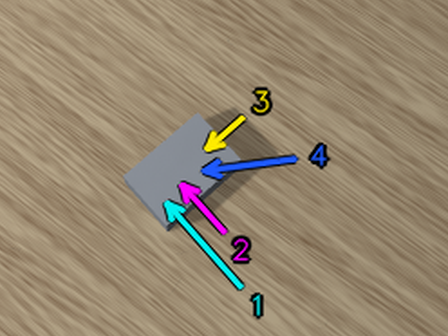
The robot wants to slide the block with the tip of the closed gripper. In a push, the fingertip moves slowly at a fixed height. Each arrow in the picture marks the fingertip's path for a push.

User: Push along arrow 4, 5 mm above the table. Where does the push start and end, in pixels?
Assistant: From [294, 159] to [204, 170]

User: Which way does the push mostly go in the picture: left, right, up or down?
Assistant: left

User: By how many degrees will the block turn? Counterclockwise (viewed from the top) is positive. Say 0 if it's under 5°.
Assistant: 0
